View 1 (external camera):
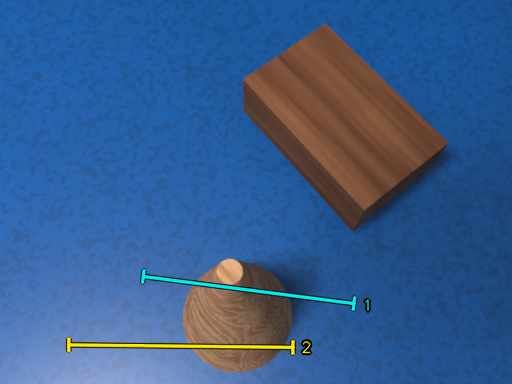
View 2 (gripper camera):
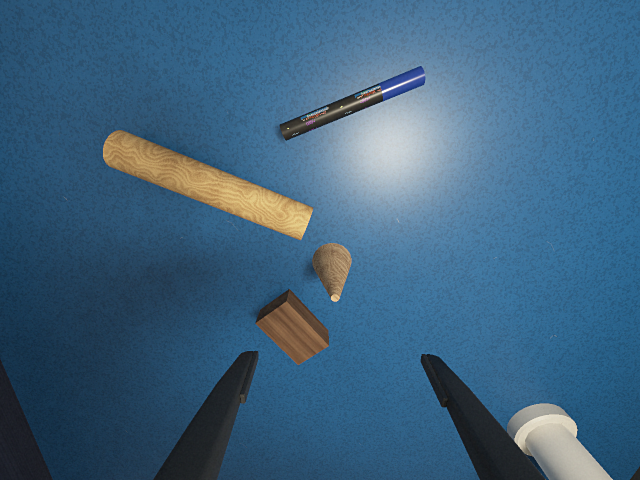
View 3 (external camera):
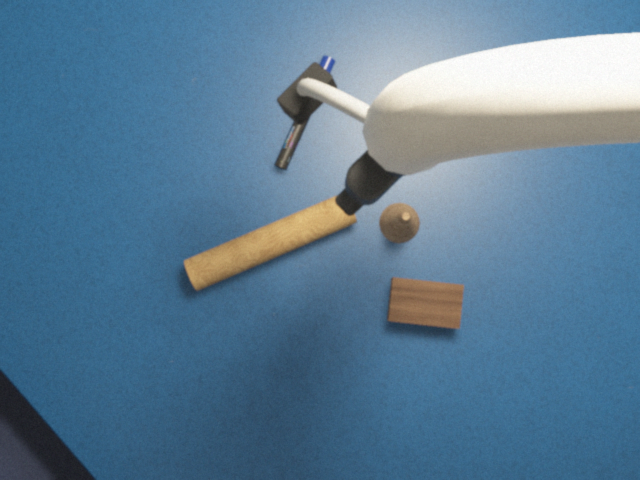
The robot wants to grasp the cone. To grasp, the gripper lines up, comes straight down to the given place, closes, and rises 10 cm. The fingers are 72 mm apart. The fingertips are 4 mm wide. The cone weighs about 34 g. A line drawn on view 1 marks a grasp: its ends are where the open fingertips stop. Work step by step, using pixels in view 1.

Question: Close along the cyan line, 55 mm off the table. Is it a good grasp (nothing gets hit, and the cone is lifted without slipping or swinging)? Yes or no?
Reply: Open fingertips: [143, 276] and [353, 303]
Way in: clear.
The fingers overlap it by 26 mm from their tips.
Width at the pads: 20 mm
Once gripped, the pads press on it about 15° from head-on.
Weight: about 34 g
Center of mass: [235, 305], 0 mm horizontally from the middle of where it's gripped
The pads can hold that.
Answer: Yes
